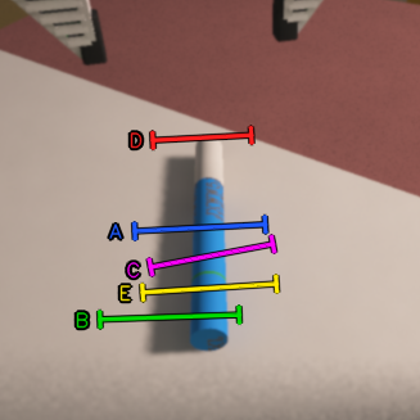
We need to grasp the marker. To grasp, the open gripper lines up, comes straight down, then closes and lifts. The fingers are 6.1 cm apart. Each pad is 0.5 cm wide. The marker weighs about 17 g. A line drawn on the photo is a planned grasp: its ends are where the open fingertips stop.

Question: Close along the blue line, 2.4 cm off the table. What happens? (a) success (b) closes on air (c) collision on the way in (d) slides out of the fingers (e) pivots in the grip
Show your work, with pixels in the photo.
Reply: Open fingertips: (134, 231) and (265, 224)
Way in: clear.
Between the pads: nothing. They close 0.8 cm short of it.
Answer: b
